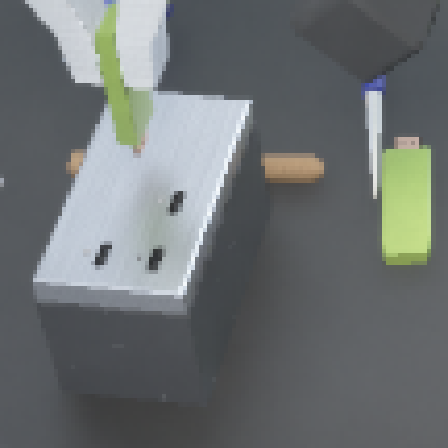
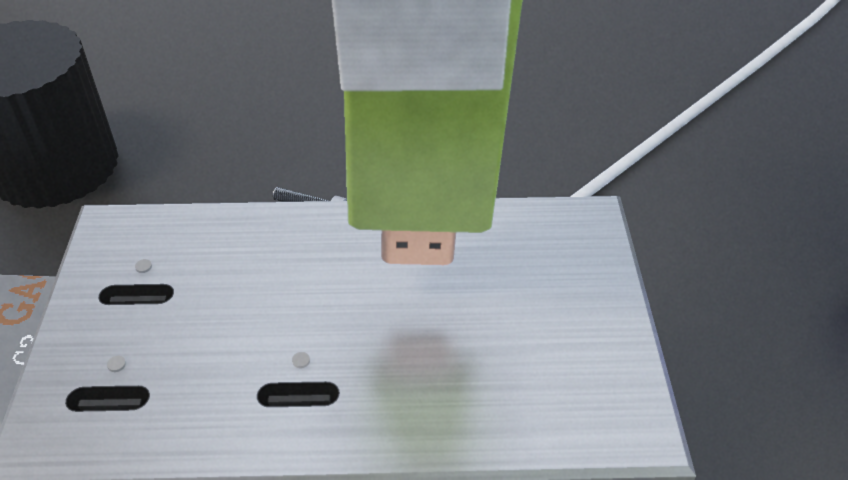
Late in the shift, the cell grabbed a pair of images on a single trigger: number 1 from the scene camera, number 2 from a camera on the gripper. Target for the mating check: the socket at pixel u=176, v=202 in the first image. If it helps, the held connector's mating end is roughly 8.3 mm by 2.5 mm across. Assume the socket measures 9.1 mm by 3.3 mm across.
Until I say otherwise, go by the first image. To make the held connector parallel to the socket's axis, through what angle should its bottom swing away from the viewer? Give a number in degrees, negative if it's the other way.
3

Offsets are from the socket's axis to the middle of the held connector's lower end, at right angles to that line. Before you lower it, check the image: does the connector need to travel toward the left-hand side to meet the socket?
No

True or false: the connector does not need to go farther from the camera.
True

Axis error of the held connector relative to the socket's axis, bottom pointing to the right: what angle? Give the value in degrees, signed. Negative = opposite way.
0

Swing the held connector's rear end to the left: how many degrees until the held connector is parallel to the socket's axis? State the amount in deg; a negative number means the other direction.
0
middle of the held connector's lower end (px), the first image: (140, 145)
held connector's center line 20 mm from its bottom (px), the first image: (129, 95)
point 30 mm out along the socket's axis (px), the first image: (161, 130)
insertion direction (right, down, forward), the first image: [-0.02, 0.74, 0.67]
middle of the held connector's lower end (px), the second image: (417, 258)
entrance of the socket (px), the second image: (298, 394)
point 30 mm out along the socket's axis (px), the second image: (259, 191)
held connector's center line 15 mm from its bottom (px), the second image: (422, 155)
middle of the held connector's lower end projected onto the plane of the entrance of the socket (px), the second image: (417, 299)
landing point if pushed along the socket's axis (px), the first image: (144, 162)
